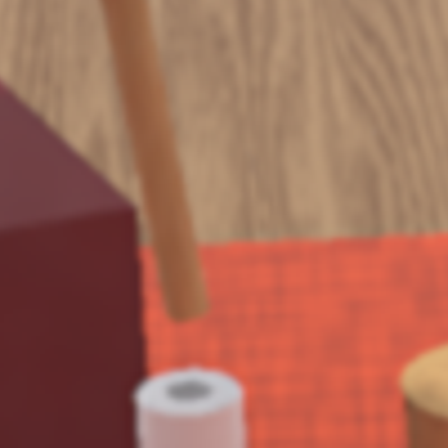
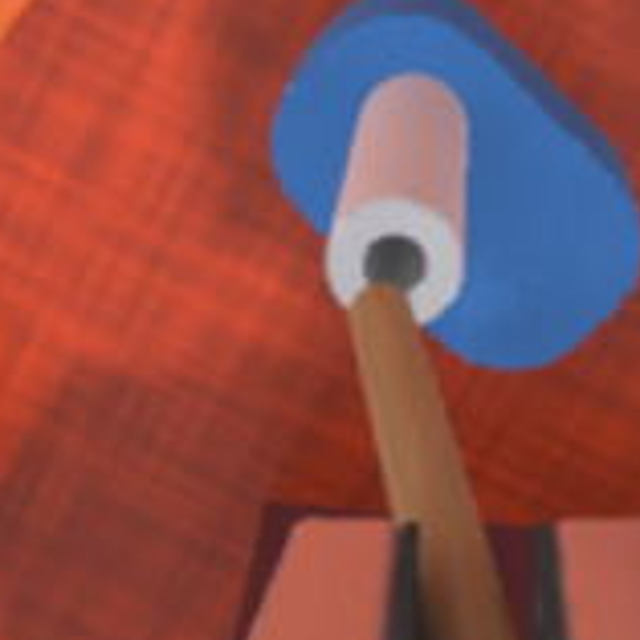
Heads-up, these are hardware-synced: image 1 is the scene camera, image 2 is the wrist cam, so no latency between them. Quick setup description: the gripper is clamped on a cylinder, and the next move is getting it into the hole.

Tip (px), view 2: (380, 312)

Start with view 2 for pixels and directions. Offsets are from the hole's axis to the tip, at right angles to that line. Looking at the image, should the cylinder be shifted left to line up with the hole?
No
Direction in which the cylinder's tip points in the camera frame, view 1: [0.17, 0.93, 0.33]
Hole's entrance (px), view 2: (394, 265)
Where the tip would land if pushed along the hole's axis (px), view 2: (385, 275)

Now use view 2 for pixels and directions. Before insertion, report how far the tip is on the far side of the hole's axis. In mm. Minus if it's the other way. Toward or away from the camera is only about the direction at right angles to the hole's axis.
1

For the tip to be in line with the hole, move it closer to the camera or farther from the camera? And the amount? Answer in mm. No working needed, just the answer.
1 mm closer
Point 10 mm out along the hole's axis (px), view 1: (184, 307)
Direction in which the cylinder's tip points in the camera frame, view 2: [-0.14, -0.26, 0.96]
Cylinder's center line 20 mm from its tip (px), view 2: (407, 413)
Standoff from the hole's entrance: 9 mm
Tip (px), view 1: (187, 311)
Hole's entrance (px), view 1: (189, 390)

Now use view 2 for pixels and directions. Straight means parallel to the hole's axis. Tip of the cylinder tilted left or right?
Left
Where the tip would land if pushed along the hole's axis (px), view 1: (191, 385)
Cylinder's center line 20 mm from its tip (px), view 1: (154, 150)

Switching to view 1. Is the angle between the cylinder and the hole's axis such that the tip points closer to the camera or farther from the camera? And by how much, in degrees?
3° farther

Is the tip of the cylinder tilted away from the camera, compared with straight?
Yes
